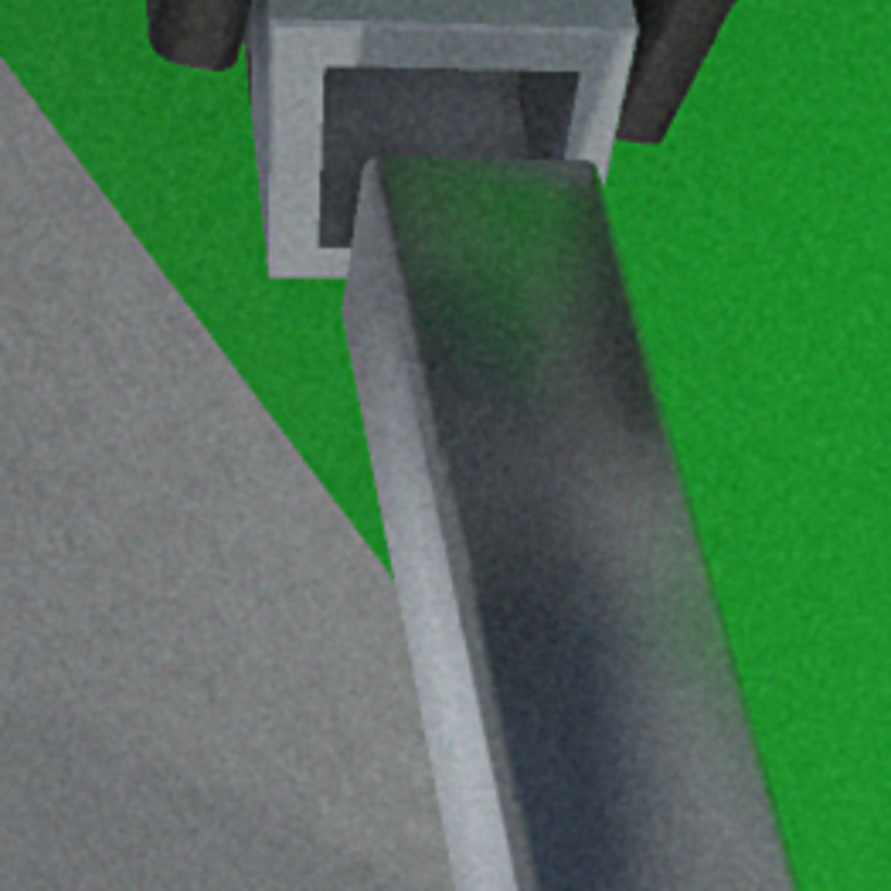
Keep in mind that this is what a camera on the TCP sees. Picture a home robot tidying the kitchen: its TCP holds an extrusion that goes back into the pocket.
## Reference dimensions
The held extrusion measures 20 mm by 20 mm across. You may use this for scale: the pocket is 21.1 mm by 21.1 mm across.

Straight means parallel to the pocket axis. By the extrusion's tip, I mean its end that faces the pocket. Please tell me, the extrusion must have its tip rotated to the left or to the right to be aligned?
To the right.
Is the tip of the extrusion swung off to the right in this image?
No.
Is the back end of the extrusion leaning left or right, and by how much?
Right, 3°
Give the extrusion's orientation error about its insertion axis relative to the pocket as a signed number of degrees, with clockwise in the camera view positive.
4°
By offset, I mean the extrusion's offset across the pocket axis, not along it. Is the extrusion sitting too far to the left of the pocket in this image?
No
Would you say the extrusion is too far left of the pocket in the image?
No
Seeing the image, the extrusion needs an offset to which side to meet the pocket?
The left
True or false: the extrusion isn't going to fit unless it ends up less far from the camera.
True
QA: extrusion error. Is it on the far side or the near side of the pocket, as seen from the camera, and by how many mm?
Far side, 3 mm
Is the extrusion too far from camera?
Yes
